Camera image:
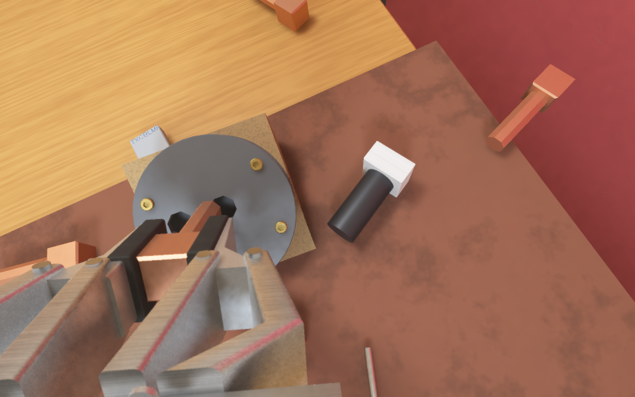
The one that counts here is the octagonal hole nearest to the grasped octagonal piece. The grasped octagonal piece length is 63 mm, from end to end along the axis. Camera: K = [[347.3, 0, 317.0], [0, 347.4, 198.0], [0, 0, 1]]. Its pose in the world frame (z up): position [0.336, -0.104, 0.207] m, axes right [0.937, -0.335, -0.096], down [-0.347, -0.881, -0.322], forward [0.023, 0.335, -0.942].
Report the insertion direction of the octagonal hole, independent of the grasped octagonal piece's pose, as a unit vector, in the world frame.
[0.00, 0.50, -0.86]
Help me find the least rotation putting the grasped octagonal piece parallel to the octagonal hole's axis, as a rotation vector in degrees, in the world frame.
[-8, 4, 2]
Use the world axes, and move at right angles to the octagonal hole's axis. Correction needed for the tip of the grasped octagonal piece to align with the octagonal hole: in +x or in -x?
+x
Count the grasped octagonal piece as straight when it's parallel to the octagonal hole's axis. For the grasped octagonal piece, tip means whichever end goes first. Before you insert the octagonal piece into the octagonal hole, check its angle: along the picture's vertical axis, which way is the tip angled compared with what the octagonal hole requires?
Up
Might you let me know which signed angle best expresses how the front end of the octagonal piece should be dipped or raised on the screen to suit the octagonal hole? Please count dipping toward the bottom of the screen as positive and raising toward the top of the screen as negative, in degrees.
+9°
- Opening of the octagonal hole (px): (223, 208)
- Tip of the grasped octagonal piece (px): (209, 211)
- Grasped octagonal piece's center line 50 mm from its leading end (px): (178, 260)
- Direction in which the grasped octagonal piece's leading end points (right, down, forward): [-0.07, -0.32, 0.94]
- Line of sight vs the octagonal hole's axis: 15°
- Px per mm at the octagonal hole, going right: 1.9
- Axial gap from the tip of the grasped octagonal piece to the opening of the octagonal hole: 7 mm
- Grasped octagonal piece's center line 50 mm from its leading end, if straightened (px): (179, 239)
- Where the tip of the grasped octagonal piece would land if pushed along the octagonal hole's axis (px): (212, 208)
